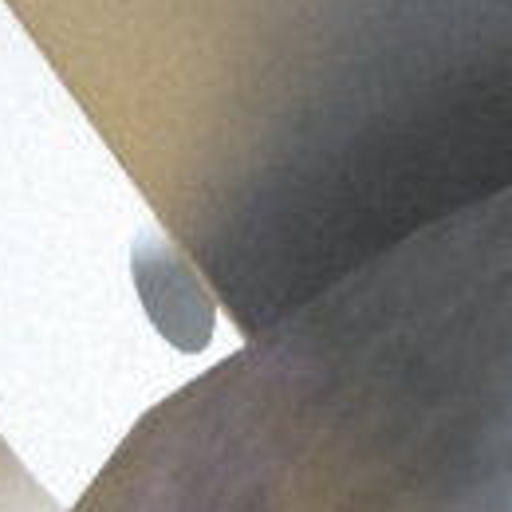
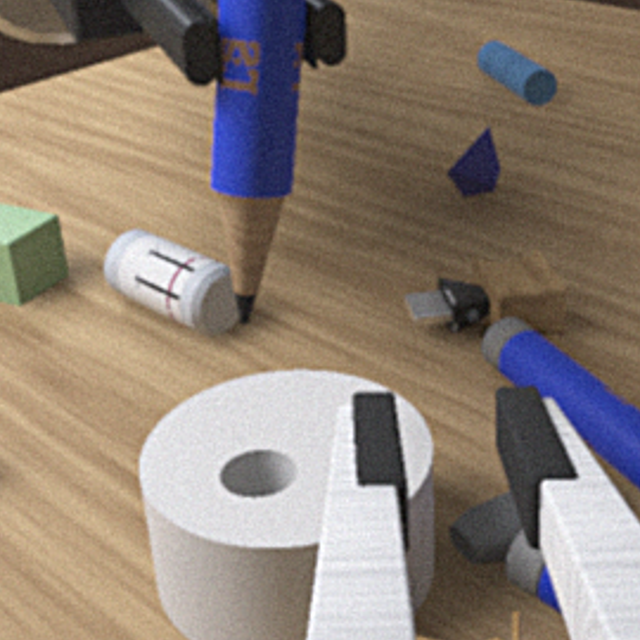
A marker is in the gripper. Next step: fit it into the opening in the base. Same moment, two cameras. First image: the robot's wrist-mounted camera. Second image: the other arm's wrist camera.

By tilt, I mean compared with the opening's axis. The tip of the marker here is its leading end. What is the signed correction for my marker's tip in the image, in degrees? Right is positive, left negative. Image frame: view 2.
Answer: 9°
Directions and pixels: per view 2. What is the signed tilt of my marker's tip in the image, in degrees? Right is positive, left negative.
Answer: -9°
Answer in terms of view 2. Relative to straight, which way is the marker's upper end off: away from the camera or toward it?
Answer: Its upper end is off away from the camera.
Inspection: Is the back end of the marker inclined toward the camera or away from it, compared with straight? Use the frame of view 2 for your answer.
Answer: The back end is inclined 9° away from the camera.
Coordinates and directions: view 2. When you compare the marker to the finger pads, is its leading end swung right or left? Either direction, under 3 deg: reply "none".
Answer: Left
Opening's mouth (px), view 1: [174, 285]
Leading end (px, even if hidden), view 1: [451, 154]
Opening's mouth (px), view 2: [258, 472]
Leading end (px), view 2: [244, 323]
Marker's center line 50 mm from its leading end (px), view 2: [259, 67]
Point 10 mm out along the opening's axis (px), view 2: [254, 434]
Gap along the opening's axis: 36.7 mm
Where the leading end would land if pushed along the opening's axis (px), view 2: [259, 474]
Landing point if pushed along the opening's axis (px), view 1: [175, 282]
